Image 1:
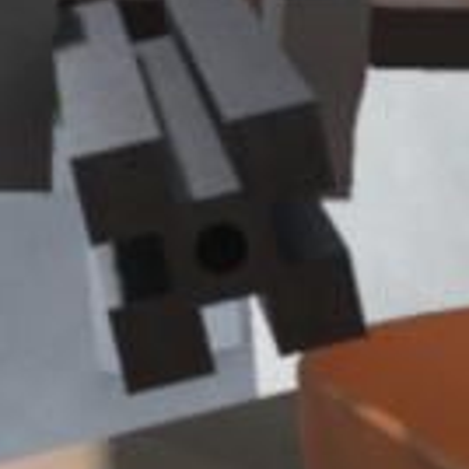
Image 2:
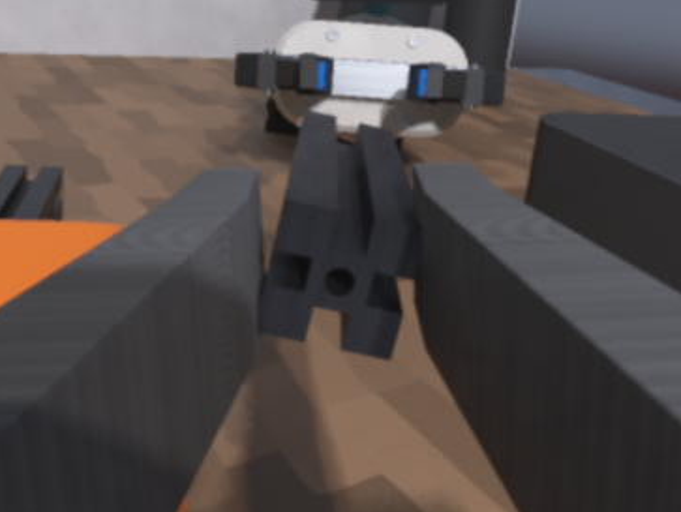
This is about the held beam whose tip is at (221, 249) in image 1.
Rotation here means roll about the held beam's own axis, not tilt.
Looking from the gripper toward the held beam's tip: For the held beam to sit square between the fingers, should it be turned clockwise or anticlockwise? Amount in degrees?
15 deg anticlockwise
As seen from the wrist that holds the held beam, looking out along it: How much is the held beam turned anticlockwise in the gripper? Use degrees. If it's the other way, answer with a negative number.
-15
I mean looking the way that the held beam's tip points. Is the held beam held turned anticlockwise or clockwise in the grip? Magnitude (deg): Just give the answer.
15 deg clockwise
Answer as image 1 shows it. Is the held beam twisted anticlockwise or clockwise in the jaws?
anticlockwise
